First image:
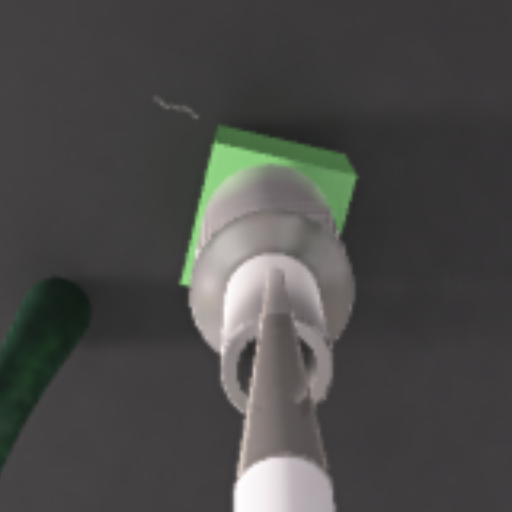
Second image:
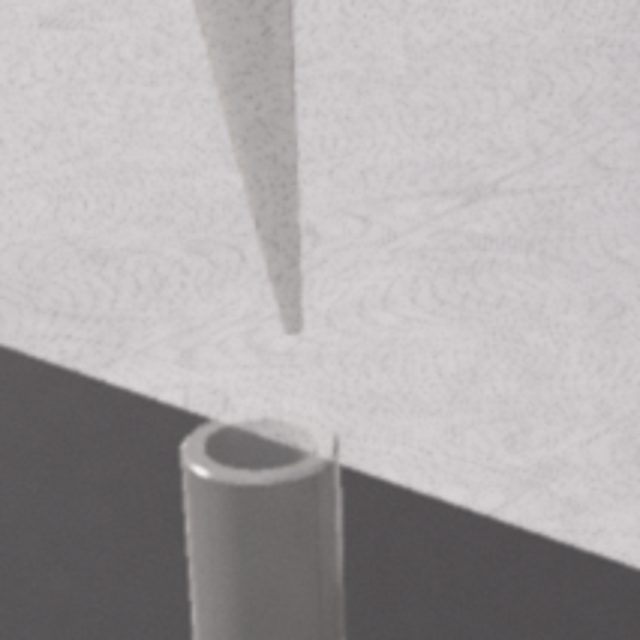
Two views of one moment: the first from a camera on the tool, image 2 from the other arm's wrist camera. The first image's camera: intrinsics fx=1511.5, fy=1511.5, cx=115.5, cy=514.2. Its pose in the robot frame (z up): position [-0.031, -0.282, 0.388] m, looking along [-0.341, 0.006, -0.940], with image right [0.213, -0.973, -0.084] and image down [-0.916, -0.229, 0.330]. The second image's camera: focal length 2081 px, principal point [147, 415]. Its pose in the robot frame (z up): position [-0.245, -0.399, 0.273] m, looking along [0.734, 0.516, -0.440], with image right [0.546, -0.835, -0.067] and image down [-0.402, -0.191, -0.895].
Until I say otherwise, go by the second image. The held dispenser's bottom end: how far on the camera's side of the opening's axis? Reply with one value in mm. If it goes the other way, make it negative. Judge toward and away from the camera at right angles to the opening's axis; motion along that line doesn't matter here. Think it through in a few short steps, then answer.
The second image: tip at [293, 328], opening at [259, 444]
The first image: tip at [275, 273], opening at [276, 369]
Let g be the gap along the axis, d the offset away from the second image's camera, and s the offset to the right in the second image
s ≈ 4.1 mm
In the second image it looks 12.4 mm out along the axis: 0.89 g + 0.46 d = 12.4
In the first image it looks -13.1 mm out along the axis: 0.24 g - 0.95 d - 0.22 s = -13.1
Solving: g = 6.5 mm, d = 14.5 mm
Final answer: -14.5
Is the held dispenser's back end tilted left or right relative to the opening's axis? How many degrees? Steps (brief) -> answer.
Tip at [293, 328]
30 mm back along its center line: [258, 102]
If it were straight, that would be at [282, 61]
The difference has a component of 26.0 px left
At about 10.01 px/mm, that's 26.0 / 10.01 = 2.6 mm
Its back end leans asin(2.6 / 30) = 5° that way, so its tip points right
Final answer: Left, 5°
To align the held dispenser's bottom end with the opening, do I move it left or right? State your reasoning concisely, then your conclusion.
Tip at [293, 328], opening at [259, 444]
Gap along the axis ≈ 6.5 mm
Pushed straight in, it lands at [295, 382]
Its miss has a component of 38.4 px right
Scale that way ≈ 9.41 px/mm
Offset = 38.4 / 9.41 = 4.1 mm
Final answer: Left
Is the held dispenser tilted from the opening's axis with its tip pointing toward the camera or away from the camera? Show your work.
If it were straight, the held dispenser would be seen about 66° from end-on
It's seen about 49° from end-on
Its back end leans 66 - 49 = 17° toward the camera, so its tip points away from the camera
Final answer: Away
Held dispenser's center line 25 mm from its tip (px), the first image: [279, 370]
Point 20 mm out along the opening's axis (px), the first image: [279, 406]
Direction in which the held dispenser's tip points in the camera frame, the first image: [0.07, -0.61, 0.79]
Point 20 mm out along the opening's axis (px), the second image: [251, 265]
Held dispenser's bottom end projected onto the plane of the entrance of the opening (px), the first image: [274, 265]
